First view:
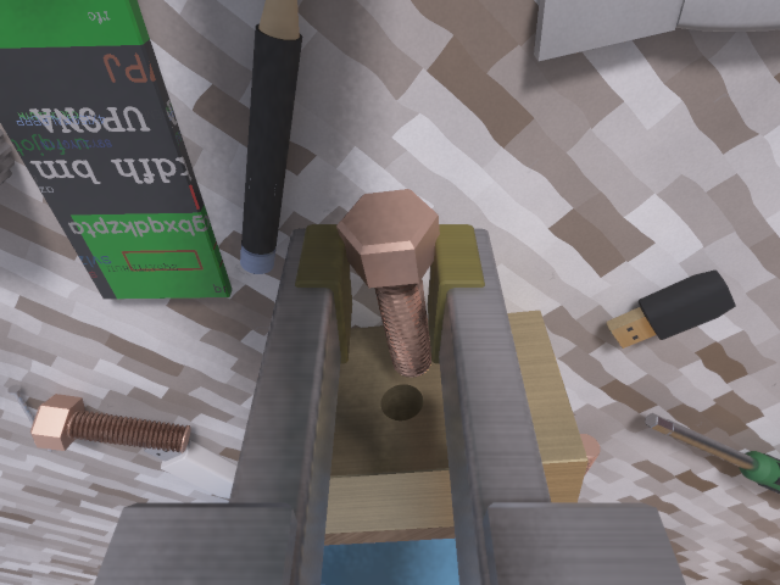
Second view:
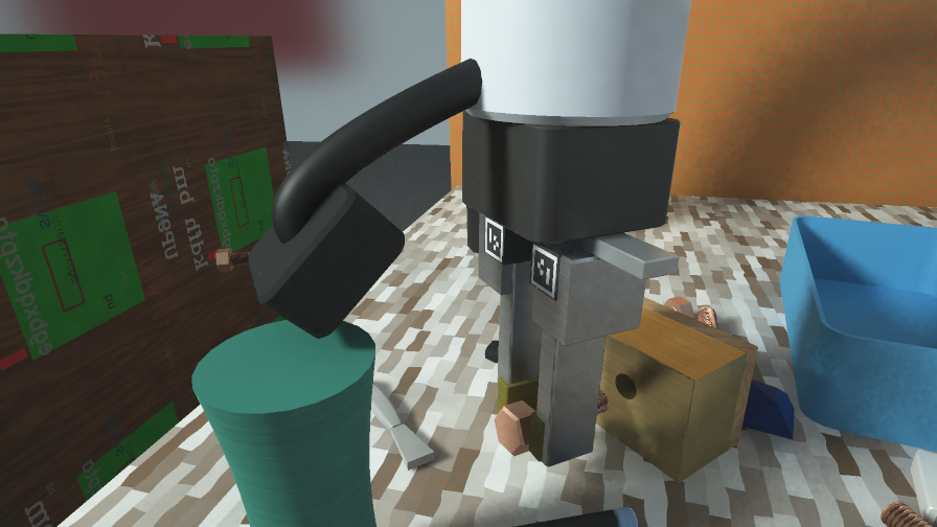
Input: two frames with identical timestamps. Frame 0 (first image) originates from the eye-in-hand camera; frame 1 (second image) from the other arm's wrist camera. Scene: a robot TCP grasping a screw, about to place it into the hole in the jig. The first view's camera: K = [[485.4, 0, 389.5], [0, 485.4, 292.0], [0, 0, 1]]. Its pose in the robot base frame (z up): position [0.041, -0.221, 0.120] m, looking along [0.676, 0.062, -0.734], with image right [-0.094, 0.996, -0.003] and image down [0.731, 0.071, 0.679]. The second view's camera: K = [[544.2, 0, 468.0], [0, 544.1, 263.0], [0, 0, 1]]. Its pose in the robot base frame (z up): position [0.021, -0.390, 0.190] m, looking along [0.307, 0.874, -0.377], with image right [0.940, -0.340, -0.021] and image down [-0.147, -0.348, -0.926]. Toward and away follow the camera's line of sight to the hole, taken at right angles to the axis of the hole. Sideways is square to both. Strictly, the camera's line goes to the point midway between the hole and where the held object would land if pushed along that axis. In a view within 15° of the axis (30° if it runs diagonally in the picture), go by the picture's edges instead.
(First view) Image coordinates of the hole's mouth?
(402, 402)
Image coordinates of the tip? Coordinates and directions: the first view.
(412, 360)
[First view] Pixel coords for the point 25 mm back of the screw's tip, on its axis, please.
(402, 309)
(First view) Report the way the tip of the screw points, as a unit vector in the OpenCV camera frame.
[0.13, 0.64, 0.76]
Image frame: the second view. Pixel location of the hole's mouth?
(625, 386)
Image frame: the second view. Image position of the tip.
(599, 400)
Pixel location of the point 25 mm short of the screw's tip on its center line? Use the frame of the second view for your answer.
(561, 413)
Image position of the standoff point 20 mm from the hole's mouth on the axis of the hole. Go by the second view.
(596, 401)
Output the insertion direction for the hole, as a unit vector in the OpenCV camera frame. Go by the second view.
[0.83, -0.22, 0.51]
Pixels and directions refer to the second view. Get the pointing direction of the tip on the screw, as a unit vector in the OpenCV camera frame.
[0.84, -0.11, 0.54]
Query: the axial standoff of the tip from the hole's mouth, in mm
12
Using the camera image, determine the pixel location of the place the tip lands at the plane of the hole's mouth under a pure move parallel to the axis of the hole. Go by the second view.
(617, 391)
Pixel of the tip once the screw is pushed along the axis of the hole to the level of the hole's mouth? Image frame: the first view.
(416, 385)
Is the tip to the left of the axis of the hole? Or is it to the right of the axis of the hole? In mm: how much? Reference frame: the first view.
5 mm right
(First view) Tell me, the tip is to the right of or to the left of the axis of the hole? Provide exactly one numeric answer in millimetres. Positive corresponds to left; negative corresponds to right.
-5
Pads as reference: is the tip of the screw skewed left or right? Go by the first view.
right
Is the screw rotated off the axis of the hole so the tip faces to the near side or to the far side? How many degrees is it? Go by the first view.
7° to the far side
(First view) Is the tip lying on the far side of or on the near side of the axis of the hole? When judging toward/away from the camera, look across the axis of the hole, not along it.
far side
